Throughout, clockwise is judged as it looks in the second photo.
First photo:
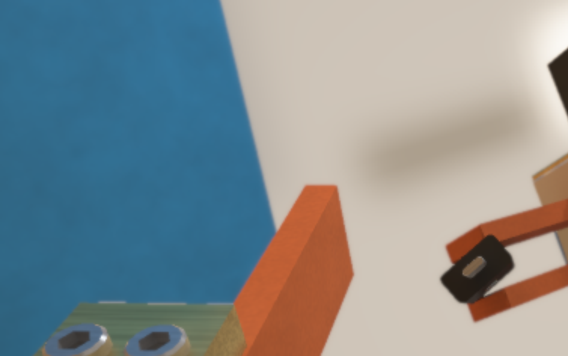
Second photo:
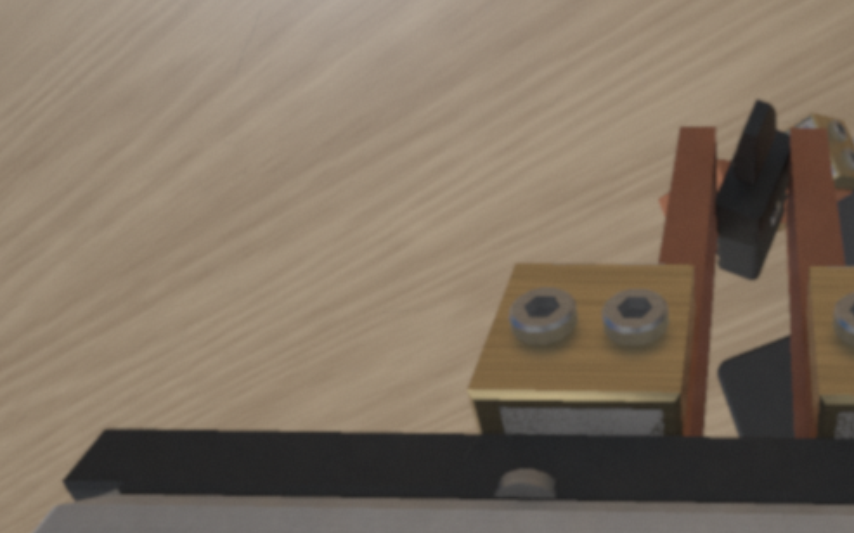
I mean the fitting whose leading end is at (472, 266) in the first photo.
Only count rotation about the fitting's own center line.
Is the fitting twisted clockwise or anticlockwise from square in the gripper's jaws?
clockwise
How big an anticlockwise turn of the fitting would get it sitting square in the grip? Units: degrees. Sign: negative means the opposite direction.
20.4
